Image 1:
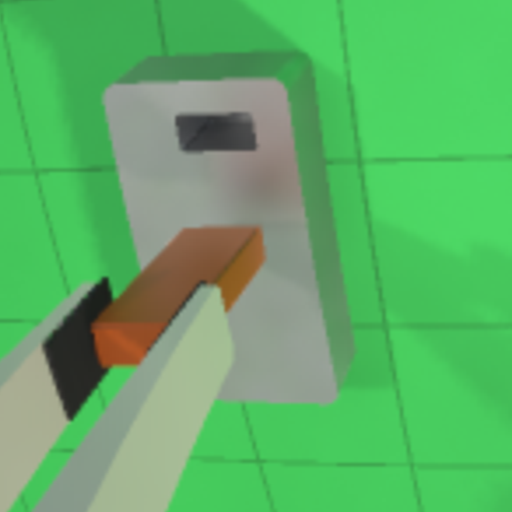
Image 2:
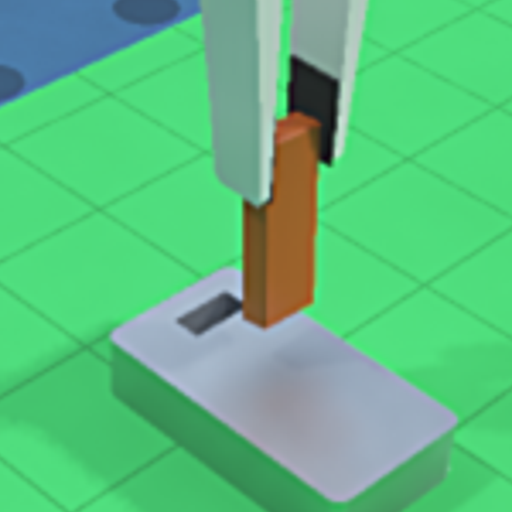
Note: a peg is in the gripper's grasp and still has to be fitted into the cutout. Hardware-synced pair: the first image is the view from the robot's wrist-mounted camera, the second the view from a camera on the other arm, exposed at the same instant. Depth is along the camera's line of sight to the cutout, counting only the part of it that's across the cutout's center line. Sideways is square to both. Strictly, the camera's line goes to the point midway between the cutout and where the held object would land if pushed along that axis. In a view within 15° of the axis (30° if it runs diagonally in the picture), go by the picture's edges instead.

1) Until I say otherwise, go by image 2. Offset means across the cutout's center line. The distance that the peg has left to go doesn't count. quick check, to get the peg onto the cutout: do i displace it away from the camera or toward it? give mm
away from the camera, 9.5 mm
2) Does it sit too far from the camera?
No.
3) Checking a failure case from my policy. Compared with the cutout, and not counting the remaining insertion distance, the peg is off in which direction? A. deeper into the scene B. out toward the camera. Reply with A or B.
B
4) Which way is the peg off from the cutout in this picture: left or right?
right
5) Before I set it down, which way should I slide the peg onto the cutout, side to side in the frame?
Left
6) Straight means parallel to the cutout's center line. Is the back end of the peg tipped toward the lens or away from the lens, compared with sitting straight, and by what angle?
Away from the lens, 7.0°
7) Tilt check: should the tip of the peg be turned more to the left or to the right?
left
